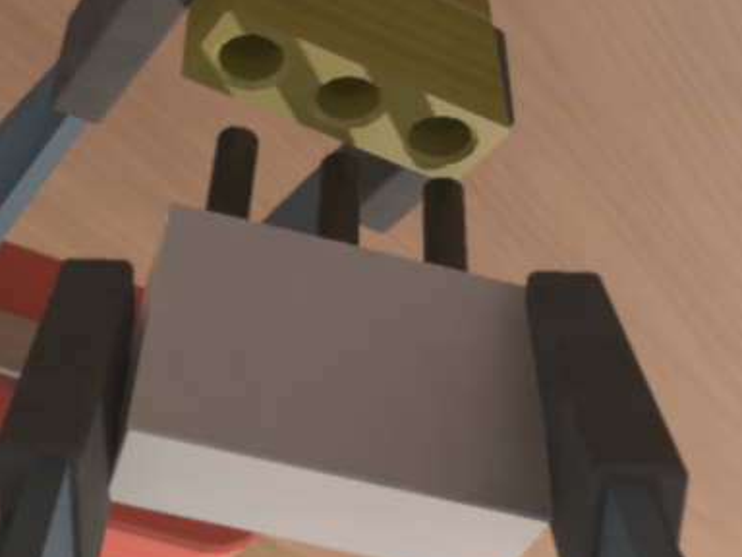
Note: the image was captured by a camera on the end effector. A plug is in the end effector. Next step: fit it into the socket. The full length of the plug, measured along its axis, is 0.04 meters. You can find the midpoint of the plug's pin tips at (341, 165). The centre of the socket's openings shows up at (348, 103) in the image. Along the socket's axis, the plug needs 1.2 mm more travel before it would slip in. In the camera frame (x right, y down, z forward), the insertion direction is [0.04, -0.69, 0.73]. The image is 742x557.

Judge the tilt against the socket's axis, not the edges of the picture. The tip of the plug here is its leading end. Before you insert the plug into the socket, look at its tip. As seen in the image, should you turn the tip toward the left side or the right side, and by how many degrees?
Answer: The left side, 3 degrees
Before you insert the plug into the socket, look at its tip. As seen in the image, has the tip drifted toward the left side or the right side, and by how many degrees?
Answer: The right side, 3 degrees
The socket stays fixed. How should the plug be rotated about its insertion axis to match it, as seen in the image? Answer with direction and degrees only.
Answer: clockwise 15 degrees
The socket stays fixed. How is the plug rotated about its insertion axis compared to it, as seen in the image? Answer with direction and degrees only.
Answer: counterclockwise 15 degrees
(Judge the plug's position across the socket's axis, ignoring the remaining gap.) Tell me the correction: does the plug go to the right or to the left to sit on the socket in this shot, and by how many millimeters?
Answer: To the right, 1 millimeter
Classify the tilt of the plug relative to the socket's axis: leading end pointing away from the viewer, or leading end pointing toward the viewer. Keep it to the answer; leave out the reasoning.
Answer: away
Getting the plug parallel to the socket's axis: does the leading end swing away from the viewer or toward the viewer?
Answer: toward
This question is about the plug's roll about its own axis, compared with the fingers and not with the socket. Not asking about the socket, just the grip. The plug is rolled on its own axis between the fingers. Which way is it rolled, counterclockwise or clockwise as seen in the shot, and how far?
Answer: Clockwise, 14°
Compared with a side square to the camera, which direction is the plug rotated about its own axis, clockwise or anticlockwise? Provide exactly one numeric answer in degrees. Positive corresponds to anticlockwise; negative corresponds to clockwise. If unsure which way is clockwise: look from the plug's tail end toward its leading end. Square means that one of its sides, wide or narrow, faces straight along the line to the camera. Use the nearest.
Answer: -14
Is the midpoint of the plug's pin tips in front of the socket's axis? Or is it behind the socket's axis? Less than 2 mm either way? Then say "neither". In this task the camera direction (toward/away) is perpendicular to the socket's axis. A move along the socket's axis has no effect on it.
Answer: behind
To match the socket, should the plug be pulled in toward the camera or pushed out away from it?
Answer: Pulled in
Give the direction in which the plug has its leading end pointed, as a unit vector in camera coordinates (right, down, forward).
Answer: [0.10, -0.65, 0.76]
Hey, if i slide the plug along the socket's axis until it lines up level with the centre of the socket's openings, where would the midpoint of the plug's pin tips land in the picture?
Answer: (341, 157)
